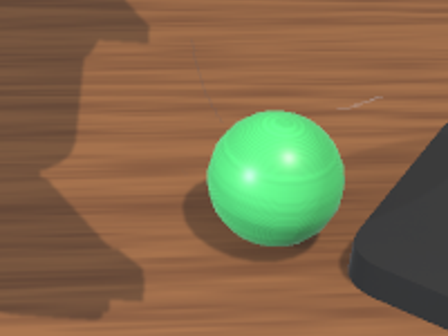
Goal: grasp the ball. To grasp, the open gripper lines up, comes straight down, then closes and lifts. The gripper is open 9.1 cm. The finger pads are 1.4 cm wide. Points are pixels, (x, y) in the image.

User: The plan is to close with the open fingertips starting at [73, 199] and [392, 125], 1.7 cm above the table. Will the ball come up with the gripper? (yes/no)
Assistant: yes
